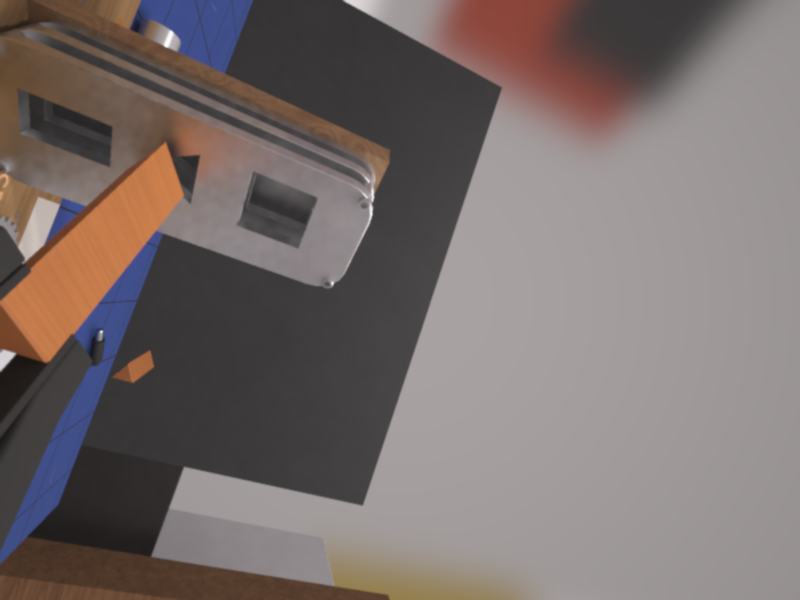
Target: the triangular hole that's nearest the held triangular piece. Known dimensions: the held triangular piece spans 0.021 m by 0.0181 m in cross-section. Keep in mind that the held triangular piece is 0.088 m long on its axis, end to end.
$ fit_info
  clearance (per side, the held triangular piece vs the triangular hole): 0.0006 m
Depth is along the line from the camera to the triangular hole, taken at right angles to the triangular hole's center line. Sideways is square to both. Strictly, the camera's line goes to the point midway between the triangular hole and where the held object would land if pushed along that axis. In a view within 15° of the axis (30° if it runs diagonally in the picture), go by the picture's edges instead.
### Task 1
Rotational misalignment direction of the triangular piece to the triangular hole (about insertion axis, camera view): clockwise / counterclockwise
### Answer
counterclockwise
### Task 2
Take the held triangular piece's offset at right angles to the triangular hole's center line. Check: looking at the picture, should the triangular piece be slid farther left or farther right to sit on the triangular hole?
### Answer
Farther right
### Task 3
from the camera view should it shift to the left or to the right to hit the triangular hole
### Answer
to the right
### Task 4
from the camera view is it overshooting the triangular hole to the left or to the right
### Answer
to the left
